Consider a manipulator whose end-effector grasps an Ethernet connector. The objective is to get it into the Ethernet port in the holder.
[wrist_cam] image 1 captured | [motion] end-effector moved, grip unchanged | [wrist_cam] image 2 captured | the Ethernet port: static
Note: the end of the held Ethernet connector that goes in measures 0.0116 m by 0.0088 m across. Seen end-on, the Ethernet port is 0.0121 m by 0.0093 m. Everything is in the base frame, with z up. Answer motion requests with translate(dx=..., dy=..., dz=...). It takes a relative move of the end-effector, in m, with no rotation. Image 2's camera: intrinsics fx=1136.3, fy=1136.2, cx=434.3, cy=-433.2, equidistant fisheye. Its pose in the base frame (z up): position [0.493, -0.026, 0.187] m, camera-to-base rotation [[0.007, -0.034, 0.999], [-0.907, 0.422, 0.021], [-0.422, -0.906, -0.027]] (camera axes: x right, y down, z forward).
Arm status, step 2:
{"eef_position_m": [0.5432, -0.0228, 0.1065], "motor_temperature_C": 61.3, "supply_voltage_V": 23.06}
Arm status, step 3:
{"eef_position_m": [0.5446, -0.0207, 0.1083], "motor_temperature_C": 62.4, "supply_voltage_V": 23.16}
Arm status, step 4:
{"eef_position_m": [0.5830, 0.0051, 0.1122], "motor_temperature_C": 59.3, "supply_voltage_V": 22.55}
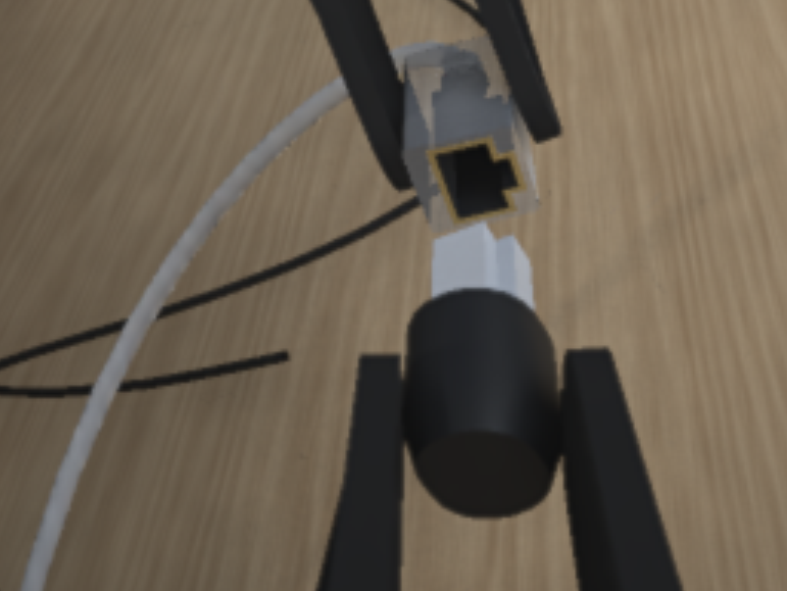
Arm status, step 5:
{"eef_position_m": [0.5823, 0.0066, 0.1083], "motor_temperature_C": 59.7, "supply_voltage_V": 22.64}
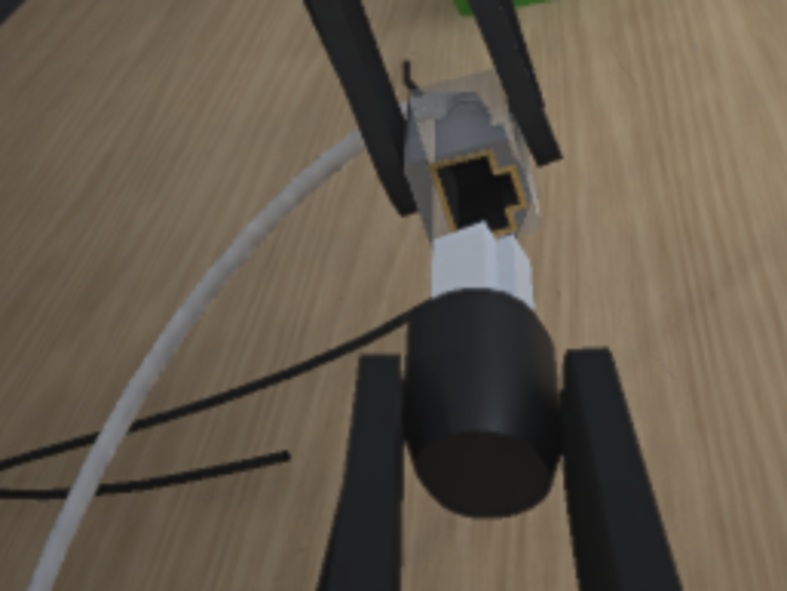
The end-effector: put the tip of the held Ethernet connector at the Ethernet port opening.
translate(dx=0.0163, dy=0.0008, dz=-0.0008)
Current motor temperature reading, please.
59.7 C
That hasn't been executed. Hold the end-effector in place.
translate(dx=0.0000, dy=0.0000, dz=0.0000)
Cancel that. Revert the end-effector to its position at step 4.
translate(dx=0.0007, dy=-0.0015, dz=0.0039)
